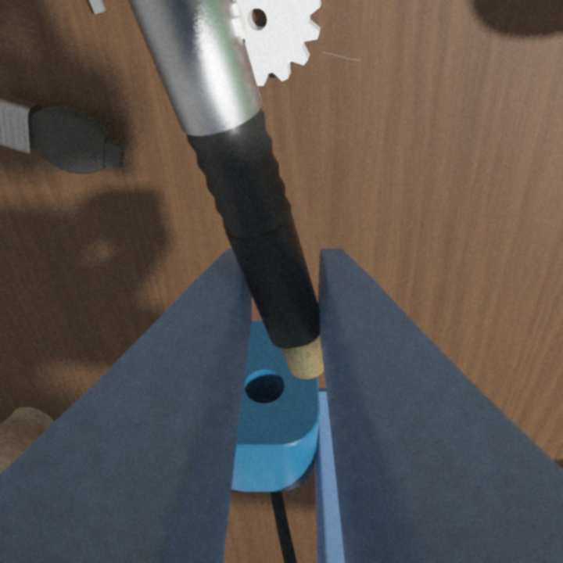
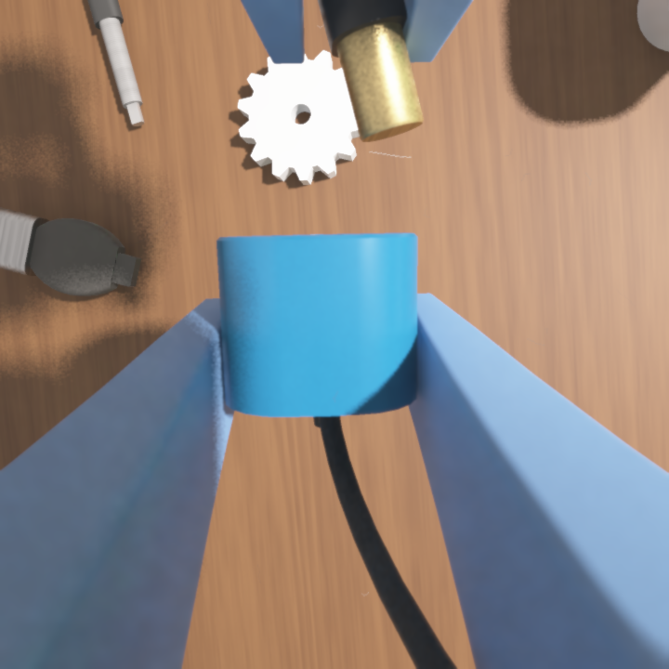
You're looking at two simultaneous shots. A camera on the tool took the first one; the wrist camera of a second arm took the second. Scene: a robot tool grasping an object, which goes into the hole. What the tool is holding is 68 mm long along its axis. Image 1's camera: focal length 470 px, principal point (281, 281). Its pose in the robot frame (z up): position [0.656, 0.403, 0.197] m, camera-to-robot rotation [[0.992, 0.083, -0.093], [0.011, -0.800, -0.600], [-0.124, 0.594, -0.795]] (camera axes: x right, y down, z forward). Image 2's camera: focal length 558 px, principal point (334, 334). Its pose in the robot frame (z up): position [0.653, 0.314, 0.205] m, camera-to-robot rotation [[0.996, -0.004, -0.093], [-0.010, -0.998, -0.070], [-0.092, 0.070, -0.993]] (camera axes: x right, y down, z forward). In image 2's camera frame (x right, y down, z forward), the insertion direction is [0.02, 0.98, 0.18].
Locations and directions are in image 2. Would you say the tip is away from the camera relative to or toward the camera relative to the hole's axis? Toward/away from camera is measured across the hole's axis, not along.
Toward
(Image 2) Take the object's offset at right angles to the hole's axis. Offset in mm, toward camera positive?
2 mm
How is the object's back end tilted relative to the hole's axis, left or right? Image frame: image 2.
Left
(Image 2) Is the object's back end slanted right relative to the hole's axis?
No
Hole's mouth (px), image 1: (264, 385)
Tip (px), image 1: (308, 362)
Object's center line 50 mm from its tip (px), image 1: (225, 125)
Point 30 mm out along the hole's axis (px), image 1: (259, 287)
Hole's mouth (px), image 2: (322, 234)
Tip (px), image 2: (392, 132)
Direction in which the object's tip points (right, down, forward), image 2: [0.27, 0.95, 0.17]
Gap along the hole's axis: 0.013 m
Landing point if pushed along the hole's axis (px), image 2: (392, 233)
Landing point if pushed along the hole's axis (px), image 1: (306, 398)
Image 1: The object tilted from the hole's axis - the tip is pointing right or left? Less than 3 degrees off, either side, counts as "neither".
Right
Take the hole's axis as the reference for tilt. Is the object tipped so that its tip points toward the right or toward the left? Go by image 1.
Its tip points toward the right.
